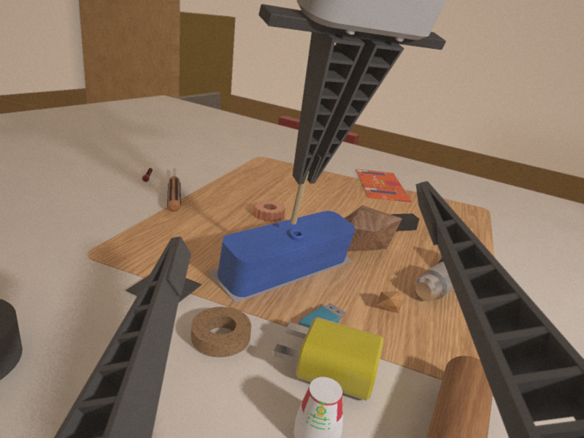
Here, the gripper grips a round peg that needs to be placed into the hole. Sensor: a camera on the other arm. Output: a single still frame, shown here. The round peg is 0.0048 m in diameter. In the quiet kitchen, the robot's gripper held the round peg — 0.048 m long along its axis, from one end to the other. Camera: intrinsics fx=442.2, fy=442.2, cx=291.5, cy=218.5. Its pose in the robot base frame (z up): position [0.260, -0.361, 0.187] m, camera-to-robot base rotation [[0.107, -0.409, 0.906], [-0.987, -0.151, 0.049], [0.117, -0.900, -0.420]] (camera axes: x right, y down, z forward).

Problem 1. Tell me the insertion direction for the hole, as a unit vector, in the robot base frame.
[0.10, 0.10, -0.99]

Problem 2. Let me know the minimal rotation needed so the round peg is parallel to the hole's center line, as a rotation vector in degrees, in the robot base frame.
[0, 0, 0]

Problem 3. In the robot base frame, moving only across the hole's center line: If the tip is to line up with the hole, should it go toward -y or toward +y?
-y

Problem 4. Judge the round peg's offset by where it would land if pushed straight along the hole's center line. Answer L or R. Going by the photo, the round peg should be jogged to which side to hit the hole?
R

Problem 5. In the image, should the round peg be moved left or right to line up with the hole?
Right

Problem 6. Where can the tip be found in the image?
[293, 222]

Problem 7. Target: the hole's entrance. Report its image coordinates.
[297, 232]

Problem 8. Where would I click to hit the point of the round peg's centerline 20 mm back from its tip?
[298, 199]

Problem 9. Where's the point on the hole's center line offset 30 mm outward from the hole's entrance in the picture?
[306, 199]

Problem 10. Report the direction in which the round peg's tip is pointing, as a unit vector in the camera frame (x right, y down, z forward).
[-0.20, 0.84, 0.51]

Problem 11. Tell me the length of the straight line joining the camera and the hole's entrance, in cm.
33.6 cm

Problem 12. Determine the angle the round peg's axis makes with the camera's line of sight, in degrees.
59 degrees

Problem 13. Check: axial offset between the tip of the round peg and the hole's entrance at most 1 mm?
No

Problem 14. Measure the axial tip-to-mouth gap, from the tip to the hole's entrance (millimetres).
9.7 mm

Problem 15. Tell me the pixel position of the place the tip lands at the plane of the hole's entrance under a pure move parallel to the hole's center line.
[290, 233]
